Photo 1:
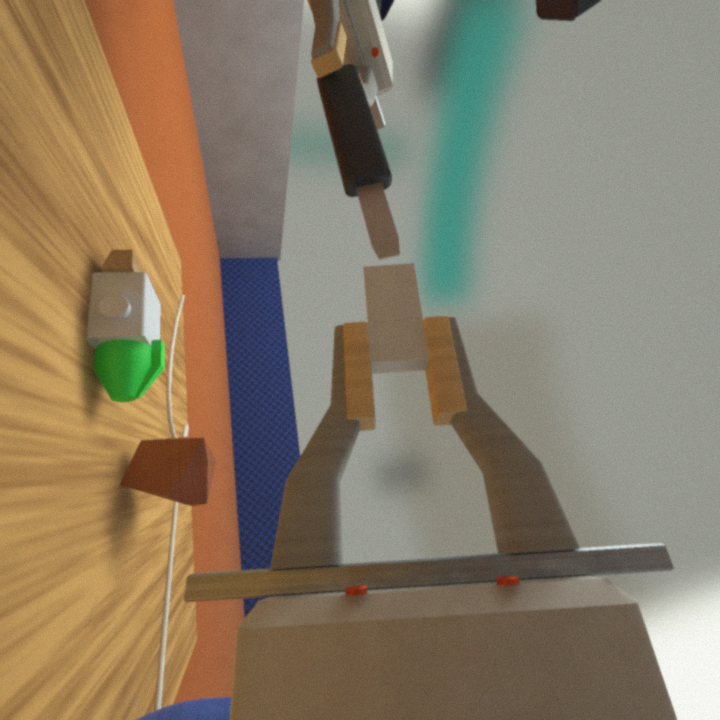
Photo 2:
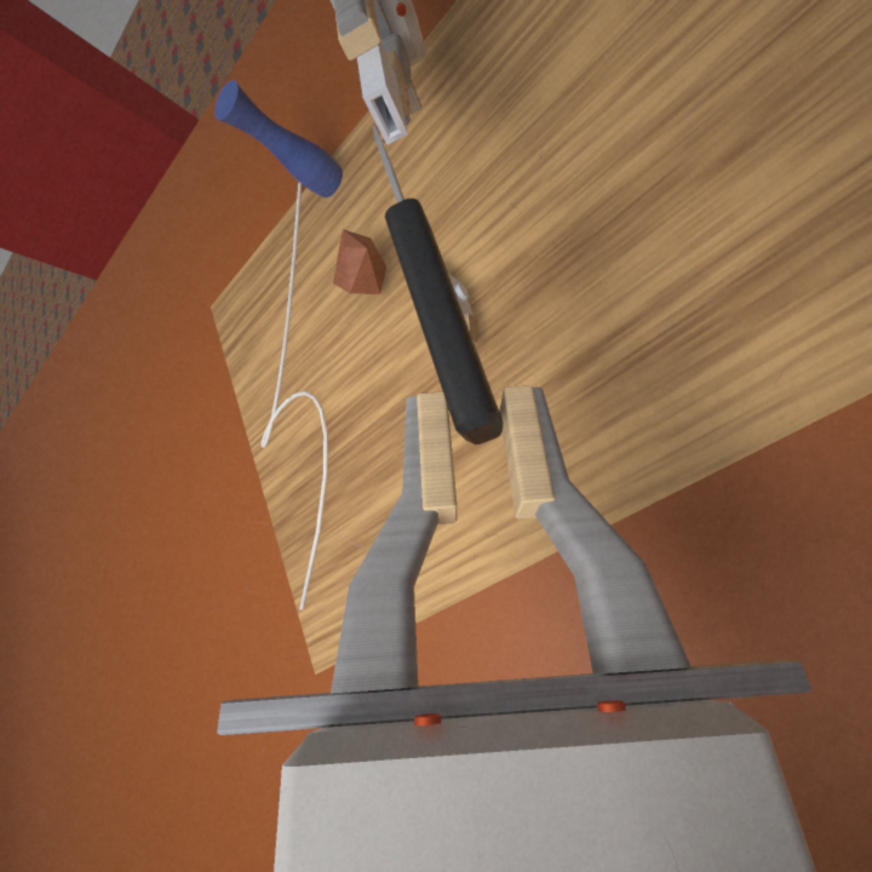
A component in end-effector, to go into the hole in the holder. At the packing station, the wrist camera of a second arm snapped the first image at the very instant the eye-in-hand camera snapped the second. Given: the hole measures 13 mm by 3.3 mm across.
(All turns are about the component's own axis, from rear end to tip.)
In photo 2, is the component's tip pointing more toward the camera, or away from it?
away
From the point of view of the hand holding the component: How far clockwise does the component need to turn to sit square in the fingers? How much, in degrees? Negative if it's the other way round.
15
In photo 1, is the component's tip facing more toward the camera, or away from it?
toward
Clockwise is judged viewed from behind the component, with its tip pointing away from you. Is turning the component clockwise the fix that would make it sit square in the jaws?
yes
